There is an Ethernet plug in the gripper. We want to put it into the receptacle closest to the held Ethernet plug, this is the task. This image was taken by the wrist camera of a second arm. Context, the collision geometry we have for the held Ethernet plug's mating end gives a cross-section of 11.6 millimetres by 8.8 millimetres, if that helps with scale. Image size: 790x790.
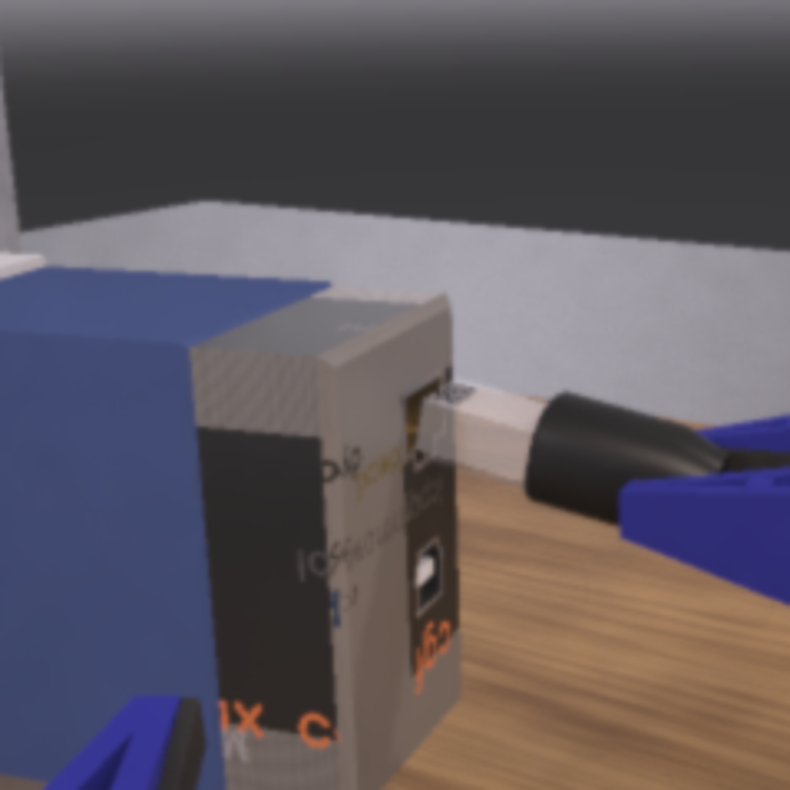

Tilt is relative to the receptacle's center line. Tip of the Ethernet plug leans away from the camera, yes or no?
No

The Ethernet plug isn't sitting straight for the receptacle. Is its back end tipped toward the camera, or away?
Away

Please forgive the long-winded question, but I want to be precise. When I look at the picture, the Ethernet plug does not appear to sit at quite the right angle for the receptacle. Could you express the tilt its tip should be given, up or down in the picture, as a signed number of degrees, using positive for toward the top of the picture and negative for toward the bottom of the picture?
-11°

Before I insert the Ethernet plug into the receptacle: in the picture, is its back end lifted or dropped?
Dropped

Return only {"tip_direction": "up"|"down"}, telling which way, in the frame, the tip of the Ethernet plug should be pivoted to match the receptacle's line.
{"tip_direction": "down"}
